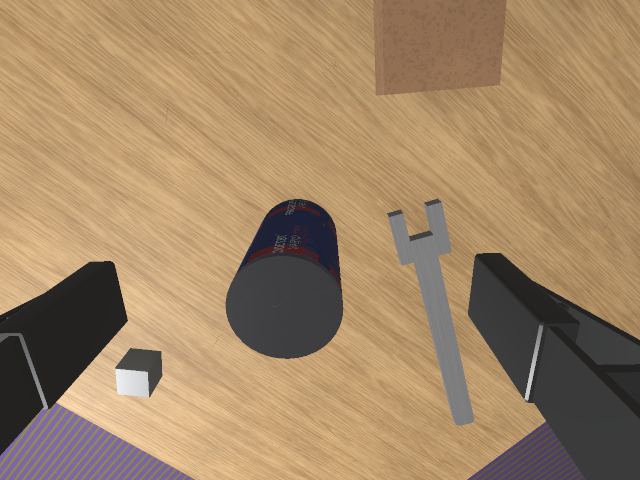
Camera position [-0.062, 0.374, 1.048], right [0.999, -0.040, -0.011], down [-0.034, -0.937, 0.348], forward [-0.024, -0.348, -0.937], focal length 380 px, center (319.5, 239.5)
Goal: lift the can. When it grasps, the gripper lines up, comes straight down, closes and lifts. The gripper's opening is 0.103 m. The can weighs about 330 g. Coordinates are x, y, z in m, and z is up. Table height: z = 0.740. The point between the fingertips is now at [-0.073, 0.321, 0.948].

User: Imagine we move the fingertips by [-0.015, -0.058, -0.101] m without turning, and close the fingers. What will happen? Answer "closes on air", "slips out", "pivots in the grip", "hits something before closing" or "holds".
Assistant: holds

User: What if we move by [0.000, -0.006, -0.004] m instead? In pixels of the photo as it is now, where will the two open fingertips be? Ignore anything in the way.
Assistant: [132, 303] and [463, 296]

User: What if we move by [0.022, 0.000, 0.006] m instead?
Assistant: [187, 300] and [557, 293]

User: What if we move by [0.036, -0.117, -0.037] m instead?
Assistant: [283, 463] and [493, 461]

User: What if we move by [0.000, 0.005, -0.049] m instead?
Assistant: [179, 225] and [428, 219]

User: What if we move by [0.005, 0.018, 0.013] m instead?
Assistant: [100, 250] and [517, 241]

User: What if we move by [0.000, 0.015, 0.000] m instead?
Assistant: [111, 246] and [475, 238]
